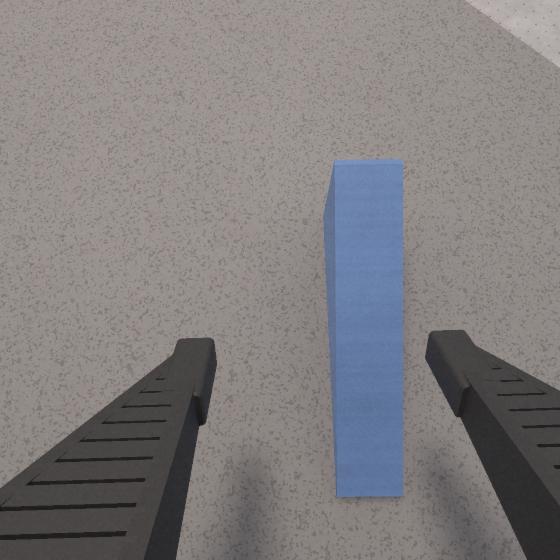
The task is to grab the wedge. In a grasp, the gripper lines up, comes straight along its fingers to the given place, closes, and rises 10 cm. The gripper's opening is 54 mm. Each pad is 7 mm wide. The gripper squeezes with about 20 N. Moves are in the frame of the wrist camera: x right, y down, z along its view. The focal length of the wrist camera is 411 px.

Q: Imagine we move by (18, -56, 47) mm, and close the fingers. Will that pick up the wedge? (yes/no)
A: yes

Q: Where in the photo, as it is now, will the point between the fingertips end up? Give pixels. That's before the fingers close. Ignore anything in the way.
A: (356, 176)

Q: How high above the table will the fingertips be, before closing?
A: 33 mm

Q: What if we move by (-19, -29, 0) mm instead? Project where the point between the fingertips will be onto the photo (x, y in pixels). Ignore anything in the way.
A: (245, 236)

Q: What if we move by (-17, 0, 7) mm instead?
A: (256, 344)

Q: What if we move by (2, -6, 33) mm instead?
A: (315, 314)

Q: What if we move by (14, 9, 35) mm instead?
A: (351, 357)

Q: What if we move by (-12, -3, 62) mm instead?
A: (275, 315)

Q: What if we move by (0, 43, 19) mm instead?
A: (314, 481)

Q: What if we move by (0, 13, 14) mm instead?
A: (317, 385)
